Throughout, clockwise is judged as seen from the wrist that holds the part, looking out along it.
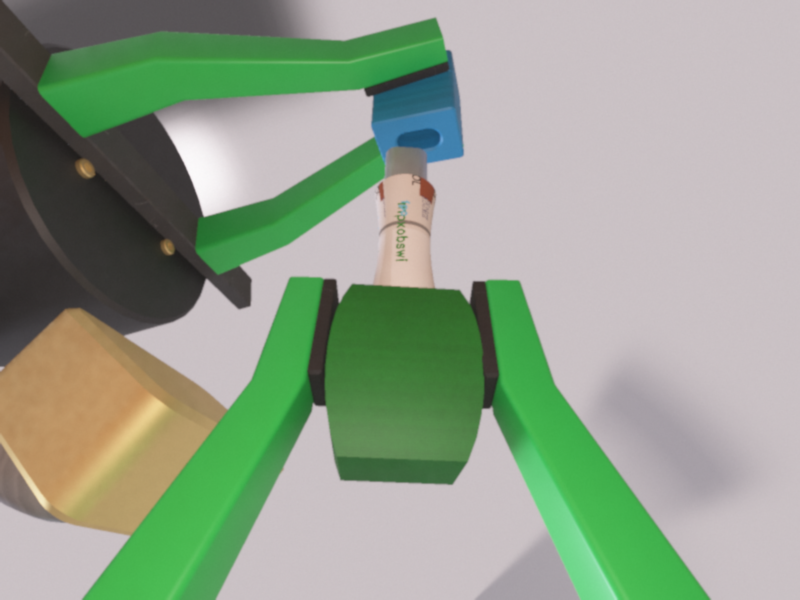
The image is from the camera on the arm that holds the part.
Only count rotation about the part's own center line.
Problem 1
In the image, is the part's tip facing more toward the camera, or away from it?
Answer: Away
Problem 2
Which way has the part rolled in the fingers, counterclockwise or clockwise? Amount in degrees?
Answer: Clockwise, 4°
